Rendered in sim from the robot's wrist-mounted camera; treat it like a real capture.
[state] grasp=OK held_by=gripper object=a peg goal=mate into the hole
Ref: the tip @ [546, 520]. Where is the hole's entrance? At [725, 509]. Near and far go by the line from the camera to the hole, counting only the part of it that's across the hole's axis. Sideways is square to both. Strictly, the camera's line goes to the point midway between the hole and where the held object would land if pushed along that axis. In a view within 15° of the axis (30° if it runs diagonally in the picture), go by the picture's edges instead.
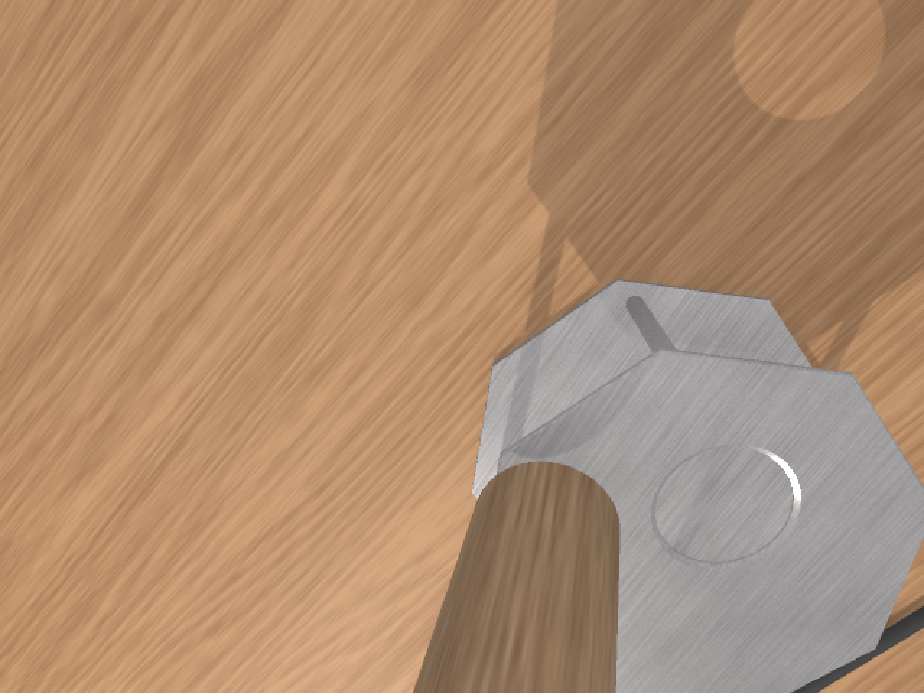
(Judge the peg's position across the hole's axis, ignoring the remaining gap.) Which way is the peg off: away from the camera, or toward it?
toward

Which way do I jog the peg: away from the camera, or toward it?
away

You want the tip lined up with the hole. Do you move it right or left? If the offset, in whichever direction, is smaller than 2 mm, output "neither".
right

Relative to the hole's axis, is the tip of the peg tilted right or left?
right

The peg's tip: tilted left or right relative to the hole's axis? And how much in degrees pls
11 deg right

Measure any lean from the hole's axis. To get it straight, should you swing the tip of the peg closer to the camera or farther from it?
closer
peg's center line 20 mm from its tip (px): [536, 580]
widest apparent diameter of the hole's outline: 141 px
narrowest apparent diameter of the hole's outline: 113 px
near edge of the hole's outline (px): [707, 453]
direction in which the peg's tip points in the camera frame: [0.20, -0.37, 0.91]
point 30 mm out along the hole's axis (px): [774, 598]

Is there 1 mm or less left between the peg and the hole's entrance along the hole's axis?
no
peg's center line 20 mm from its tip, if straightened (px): [557, 582]
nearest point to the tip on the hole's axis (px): [742, 539]
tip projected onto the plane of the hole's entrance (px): [541, 490]
